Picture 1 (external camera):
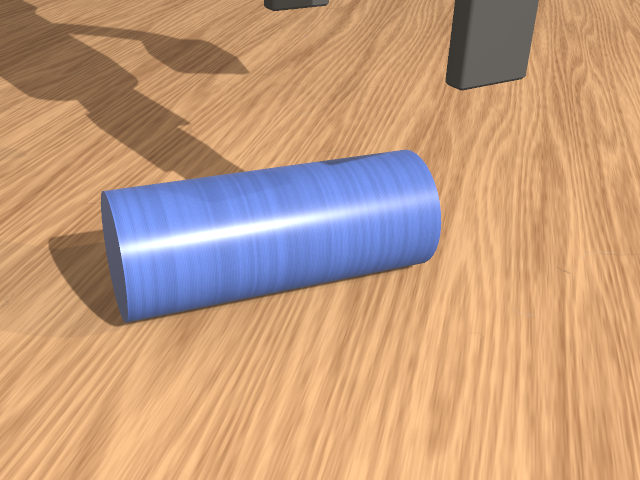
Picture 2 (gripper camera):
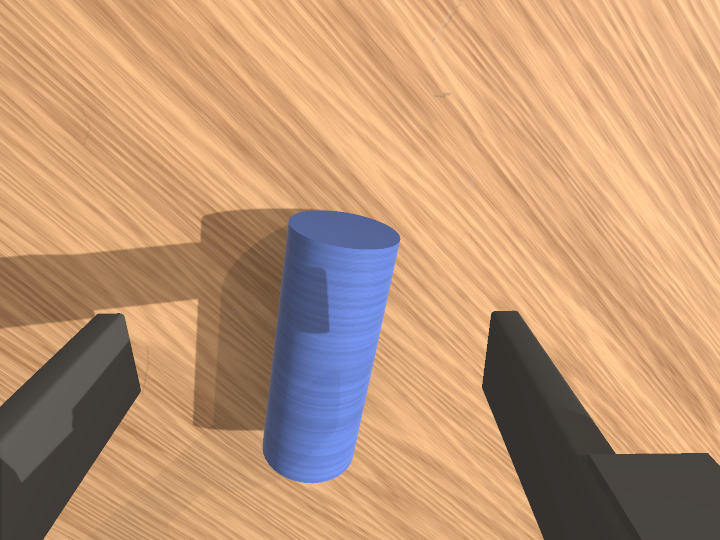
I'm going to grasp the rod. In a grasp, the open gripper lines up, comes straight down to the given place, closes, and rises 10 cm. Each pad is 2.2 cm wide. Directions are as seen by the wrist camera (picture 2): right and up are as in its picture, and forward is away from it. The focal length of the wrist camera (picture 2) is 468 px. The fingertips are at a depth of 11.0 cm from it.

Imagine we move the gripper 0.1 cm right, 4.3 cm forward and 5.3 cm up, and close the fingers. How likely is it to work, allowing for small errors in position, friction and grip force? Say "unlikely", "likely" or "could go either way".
unlikely
